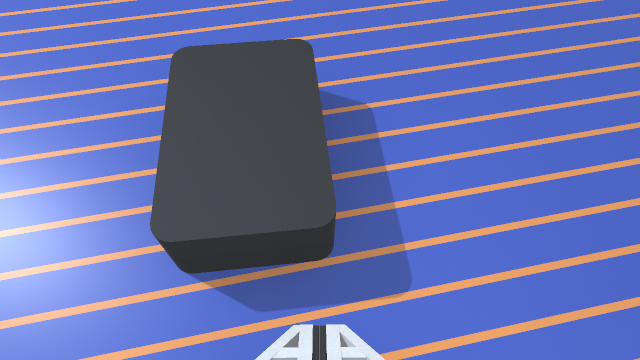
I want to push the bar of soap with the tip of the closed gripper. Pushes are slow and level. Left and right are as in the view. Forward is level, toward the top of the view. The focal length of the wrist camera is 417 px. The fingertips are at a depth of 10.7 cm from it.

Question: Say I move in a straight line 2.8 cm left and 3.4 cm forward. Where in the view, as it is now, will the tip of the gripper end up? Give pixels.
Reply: [226, 229]

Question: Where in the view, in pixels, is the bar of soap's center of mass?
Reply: [248, 145]

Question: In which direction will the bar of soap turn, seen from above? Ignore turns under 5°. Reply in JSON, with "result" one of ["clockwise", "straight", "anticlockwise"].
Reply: {"result": "clockwise"}

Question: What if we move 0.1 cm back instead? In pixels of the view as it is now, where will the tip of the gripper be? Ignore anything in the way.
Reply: [319, 353]
